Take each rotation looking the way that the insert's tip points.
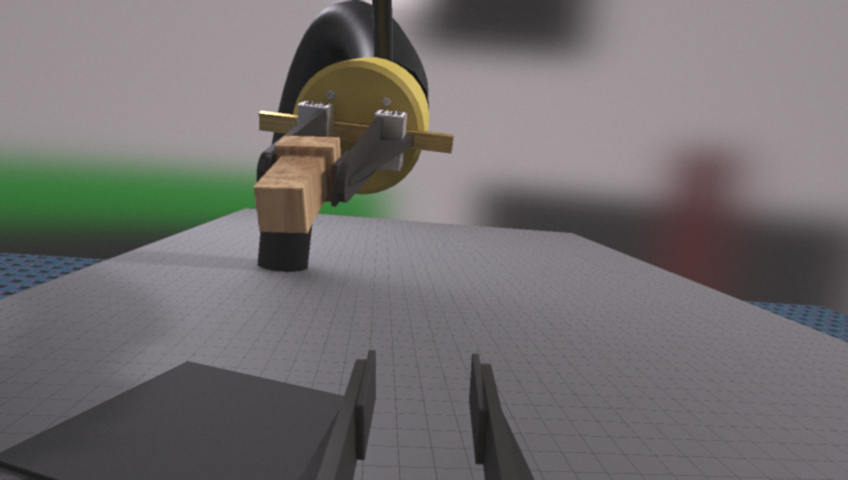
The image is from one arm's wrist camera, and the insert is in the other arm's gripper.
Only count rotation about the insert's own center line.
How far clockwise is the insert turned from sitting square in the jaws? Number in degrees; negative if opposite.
4
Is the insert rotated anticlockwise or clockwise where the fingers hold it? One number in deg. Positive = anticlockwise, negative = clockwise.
-4
